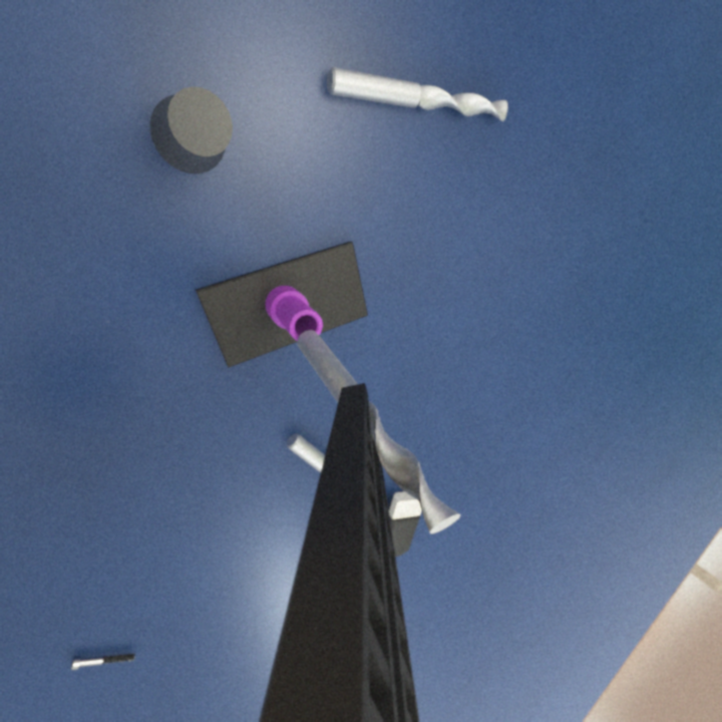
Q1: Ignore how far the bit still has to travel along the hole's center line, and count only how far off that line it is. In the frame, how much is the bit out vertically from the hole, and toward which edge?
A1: 5.0 mm, toward the bottom edge

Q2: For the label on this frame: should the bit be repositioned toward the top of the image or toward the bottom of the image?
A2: Top

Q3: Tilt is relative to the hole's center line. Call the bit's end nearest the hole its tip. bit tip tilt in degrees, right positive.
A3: -3

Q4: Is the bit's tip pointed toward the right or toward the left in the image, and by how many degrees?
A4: Toward the left, 3°

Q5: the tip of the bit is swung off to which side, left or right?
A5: left

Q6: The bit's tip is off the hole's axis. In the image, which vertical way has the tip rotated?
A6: Up

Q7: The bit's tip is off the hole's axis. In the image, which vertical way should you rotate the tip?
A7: Down
